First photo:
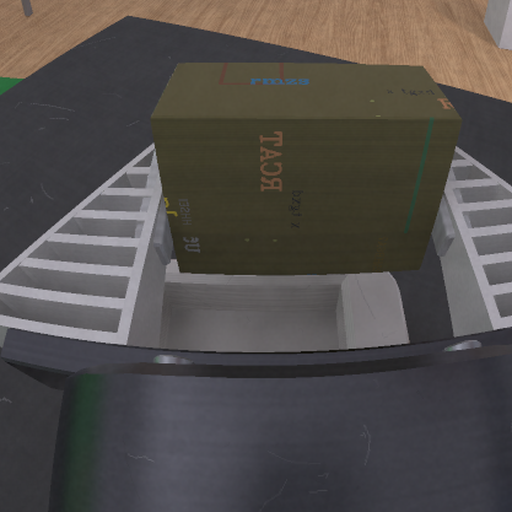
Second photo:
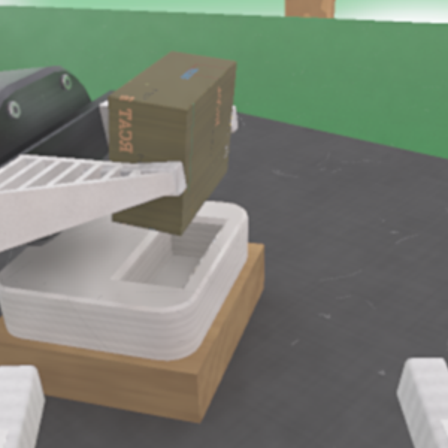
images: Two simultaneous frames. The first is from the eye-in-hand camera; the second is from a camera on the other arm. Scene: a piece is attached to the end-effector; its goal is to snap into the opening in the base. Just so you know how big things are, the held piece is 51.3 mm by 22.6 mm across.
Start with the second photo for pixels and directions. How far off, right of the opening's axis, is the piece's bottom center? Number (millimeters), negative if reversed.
1.4
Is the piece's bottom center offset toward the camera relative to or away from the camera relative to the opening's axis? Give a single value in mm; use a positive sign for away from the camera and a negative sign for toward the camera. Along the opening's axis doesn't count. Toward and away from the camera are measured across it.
-14.8
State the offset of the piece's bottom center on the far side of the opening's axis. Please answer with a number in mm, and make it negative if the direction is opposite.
-14.8
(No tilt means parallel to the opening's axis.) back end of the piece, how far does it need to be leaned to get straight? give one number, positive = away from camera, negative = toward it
+3°
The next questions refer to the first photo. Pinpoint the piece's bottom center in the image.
(299, 238)
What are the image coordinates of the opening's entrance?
(247, 317)
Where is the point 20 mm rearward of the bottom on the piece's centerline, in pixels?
(302, 167)
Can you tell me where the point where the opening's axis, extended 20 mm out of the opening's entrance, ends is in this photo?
(241, 278)
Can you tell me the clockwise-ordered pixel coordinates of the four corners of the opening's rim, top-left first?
(159, 277), (341, 280), (349, 355), (146, 350)
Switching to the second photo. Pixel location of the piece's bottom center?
(173, 195)
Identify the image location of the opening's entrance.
(174, 246)
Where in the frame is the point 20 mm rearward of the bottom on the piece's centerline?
(176, 136)
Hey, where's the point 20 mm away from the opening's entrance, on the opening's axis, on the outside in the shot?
(169, 196)
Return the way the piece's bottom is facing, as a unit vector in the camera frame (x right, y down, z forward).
[-0.07, 0.78, 0.62]
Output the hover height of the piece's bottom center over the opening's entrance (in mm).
26.6
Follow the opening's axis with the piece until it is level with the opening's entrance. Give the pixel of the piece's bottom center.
(179, 265)
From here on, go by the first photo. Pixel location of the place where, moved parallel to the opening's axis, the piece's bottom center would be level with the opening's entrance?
(296, 296)
